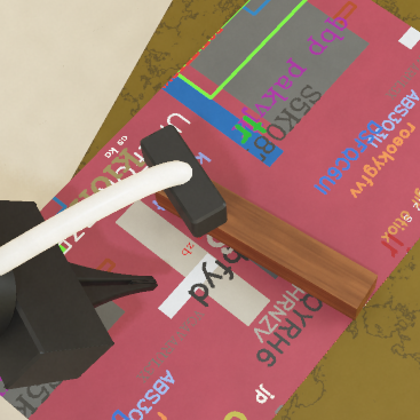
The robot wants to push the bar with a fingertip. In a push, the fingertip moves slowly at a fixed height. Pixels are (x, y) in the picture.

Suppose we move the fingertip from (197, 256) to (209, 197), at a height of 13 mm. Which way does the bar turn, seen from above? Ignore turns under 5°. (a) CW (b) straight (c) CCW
a
